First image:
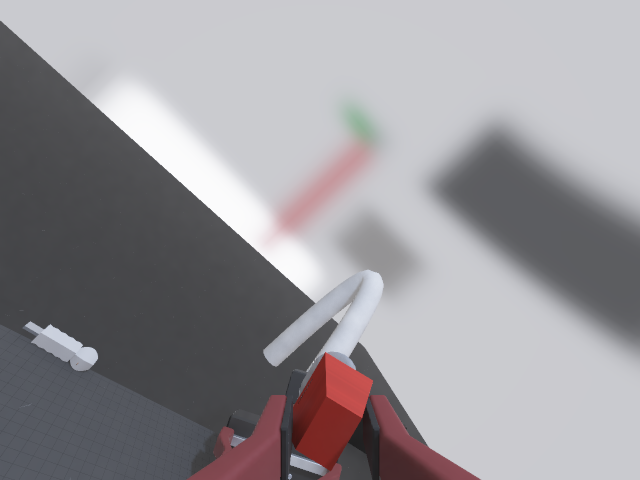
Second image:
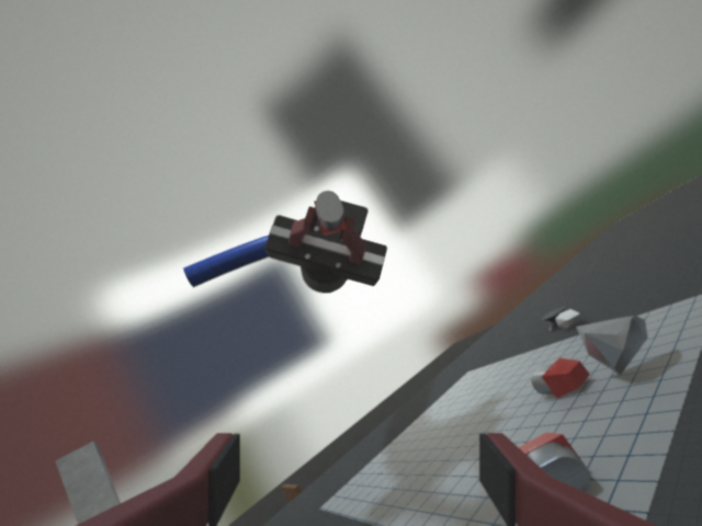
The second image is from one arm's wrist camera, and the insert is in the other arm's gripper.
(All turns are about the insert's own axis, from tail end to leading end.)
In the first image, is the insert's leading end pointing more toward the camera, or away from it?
Away
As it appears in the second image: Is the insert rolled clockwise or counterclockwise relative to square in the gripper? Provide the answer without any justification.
Counterclockwise
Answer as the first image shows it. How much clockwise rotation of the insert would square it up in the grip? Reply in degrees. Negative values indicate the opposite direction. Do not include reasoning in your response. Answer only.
-30
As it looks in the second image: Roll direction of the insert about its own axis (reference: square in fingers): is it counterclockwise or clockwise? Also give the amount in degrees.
Counterclockwise, 30°
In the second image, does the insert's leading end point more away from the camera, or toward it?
Toward
